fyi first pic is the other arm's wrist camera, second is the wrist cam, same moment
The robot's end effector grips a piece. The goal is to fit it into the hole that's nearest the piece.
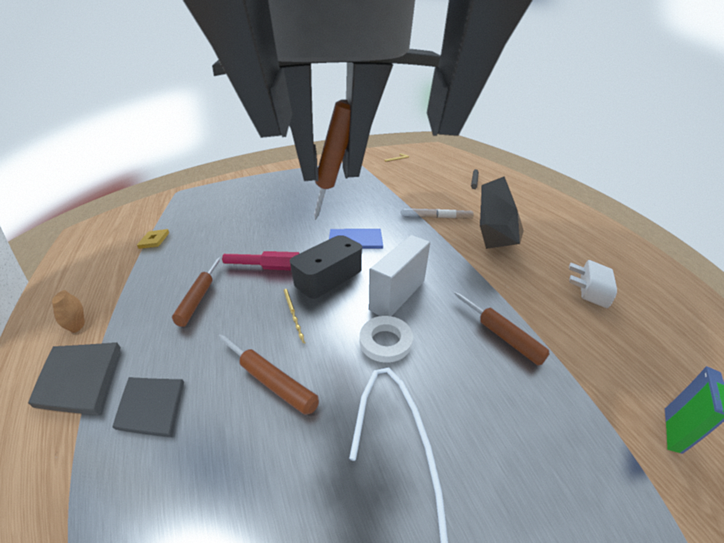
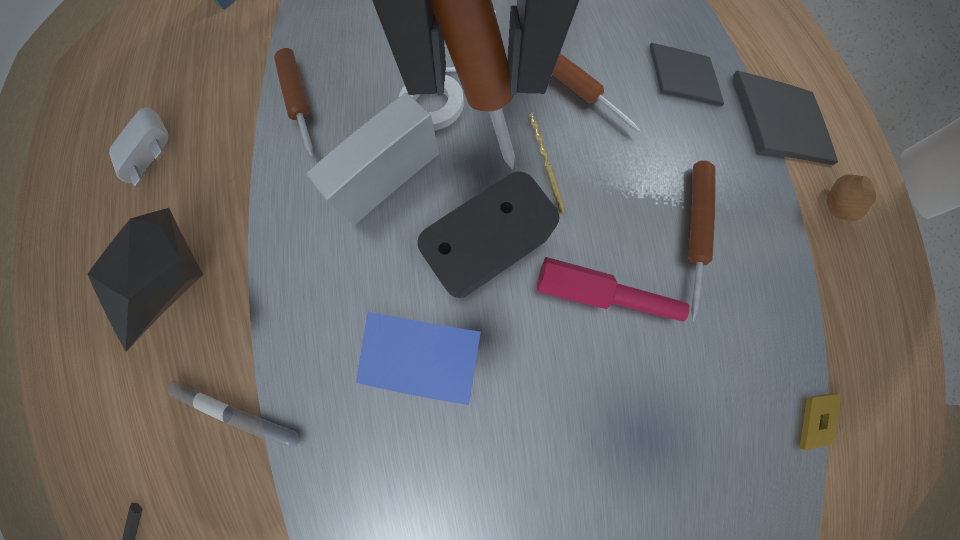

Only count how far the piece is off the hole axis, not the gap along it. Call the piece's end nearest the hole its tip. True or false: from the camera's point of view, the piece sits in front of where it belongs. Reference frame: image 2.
False

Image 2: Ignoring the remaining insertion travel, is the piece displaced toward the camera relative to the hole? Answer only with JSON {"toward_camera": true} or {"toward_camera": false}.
{"toward_camera": false}

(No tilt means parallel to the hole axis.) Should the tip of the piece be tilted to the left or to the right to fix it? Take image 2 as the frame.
The tip should be tilted to the left.

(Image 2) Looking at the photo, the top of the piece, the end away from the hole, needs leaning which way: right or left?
right

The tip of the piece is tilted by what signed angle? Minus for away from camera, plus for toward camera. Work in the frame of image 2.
+12°

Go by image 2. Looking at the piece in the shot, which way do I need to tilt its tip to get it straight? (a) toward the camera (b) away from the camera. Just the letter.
b

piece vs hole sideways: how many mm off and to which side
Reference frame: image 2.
0.7 mm, left

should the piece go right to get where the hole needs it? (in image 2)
yes
